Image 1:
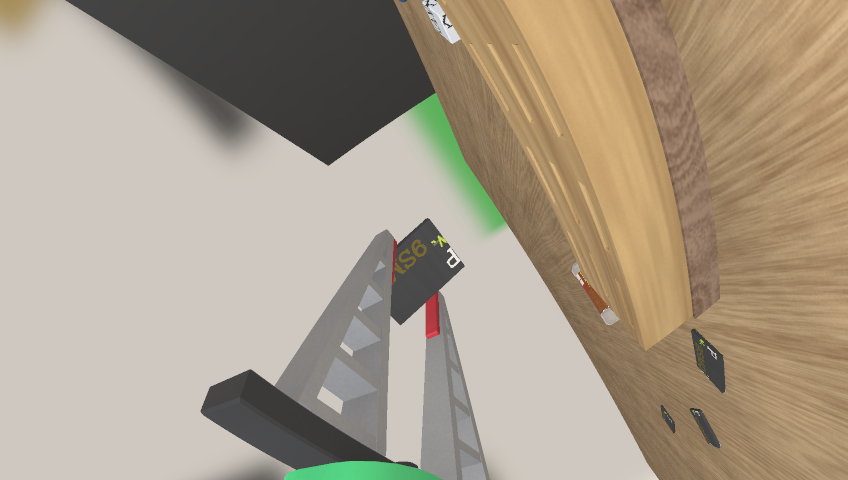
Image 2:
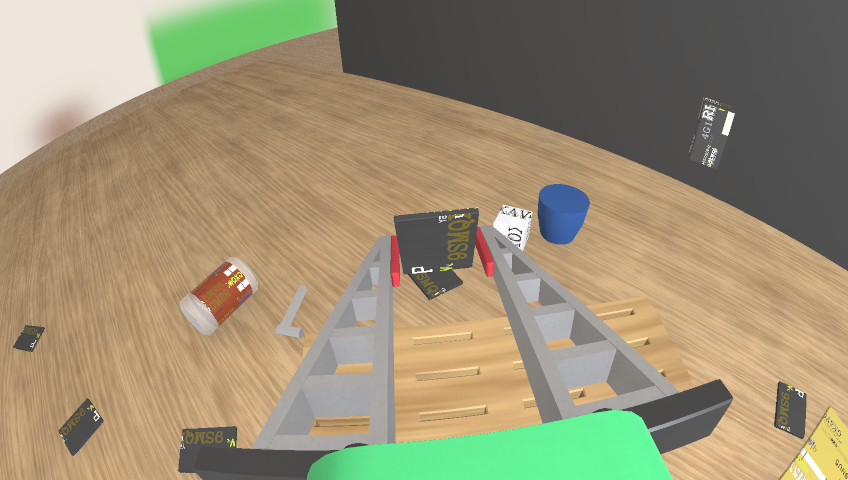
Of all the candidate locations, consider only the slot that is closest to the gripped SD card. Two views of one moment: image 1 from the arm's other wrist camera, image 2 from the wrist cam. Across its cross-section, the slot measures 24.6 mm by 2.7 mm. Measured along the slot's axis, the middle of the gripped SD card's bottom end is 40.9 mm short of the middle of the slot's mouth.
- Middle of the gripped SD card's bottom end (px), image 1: (446, 242)
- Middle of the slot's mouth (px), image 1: (543, 177)
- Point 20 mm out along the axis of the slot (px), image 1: (495, 208)
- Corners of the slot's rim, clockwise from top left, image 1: (527, 147), (530, 149), (557, 205), (554, 202)
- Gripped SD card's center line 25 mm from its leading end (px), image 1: (394, 290)
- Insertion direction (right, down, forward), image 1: [0.83, -0.54, -0.13]
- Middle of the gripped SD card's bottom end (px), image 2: (437, 268)
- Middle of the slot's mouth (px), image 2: (442, 338)
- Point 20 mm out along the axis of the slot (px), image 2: (442, 308)
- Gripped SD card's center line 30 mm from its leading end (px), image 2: (436, 218)
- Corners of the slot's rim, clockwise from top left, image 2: (413, 338), (471, 332), (472, 337), (413, 343)
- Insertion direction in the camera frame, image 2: [0.04, 0.76, 0.64]
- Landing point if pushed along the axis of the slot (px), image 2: (439, 337)
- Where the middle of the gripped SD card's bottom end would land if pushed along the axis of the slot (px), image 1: (543, 180)
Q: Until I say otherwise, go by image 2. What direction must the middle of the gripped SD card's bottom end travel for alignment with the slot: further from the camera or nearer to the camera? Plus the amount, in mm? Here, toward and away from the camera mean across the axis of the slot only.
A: Nearer, 0.4 mm
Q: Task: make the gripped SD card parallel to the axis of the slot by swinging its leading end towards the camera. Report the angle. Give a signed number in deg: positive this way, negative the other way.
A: 17.2
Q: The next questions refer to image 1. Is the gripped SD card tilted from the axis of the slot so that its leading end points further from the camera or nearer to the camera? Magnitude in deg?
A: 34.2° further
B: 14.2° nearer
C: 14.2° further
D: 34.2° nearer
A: C
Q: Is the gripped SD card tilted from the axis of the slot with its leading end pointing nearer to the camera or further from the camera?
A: Further
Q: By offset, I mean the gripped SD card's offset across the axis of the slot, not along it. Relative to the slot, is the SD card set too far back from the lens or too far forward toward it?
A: Too far back from the lens, 1.2 mm.
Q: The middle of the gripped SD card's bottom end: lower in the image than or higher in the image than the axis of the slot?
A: Lower
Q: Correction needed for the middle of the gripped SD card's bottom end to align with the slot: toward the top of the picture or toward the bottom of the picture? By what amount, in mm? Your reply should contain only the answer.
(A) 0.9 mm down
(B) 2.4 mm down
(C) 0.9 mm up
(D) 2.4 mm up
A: C
